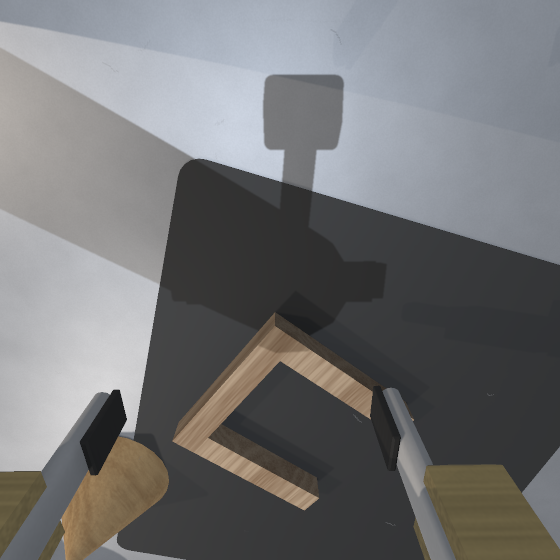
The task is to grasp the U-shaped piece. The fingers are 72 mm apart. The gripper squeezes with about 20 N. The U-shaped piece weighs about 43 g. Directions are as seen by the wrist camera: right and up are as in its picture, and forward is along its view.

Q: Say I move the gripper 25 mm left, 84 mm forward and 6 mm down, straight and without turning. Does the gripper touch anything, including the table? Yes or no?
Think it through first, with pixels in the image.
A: Path of the gripper's tip: (247, 402) to (216, 357)
Height above the table: 97 mm to 21 mm
Nothing is in the way.
Answer: No
